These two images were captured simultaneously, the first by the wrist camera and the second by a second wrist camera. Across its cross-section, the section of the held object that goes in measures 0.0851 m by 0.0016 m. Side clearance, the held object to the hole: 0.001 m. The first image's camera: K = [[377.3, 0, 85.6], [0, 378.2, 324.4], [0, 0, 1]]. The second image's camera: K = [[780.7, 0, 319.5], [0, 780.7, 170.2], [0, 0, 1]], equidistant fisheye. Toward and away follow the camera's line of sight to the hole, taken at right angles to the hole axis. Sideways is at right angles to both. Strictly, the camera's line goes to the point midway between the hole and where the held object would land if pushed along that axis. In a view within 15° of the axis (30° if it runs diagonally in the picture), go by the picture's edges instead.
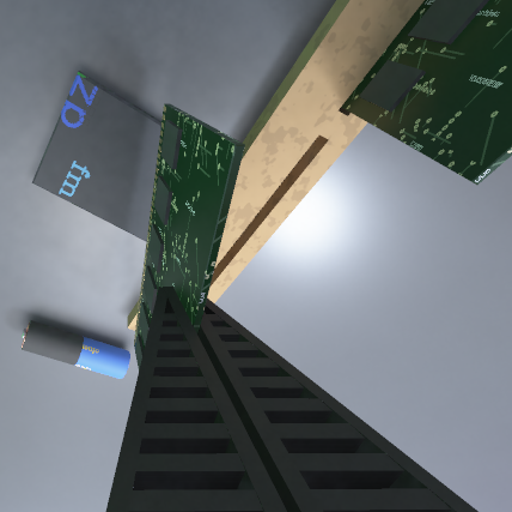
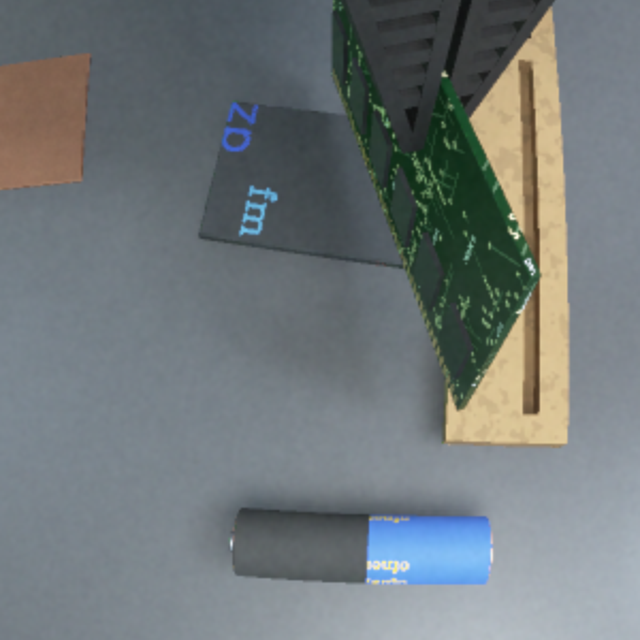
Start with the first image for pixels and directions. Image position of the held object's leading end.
(148, 246)
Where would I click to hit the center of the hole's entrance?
(231, 254)
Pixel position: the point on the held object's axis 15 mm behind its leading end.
(155, 266)
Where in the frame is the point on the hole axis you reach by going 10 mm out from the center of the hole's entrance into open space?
(237, 269)
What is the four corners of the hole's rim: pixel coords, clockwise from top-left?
(318, 135), (328, 140), (173, 332), (166, 330)
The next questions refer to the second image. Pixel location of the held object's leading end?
(391, 224)
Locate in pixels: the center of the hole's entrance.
(531, 221)
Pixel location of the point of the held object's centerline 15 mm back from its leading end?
(397, 185)
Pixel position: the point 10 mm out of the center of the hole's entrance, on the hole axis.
(540, 203)
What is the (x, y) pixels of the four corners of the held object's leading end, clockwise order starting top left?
(334, 82), (340, 81), (461, 399), (453, 402)
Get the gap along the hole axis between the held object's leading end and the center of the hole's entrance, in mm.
8.0
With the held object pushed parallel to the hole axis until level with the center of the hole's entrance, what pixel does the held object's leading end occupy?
(390, 237)
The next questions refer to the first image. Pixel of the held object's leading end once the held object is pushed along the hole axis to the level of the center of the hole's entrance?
(147, 234)
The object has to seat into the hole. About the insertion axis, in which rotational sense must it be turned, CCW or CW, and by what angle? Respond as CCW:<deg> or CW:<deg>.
CW:21
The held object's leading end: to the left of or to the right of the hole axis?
left
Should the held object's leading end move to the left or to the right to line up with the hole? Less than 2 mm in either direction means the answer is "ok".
right
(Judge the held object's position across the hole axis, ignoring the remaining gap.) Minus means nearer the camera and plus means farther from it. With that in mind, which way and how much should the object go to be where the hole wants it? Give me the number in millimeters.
+18.2 mm
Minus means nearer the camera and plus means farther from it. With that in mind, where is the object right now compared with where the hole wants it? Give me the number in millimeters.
-18.2 mm
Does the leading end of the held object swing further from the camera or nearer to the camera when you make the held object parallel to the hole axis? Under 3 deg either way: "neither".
nearer
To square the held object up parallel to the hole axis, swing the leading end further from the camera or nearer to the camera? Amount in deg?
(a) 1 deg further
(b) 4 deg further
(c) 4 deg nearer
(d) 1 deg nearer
c
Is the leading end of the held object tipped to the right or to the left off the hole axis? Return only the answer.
left
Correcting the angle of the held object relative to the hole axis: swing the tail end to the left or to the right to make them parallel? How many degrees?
7 deg left
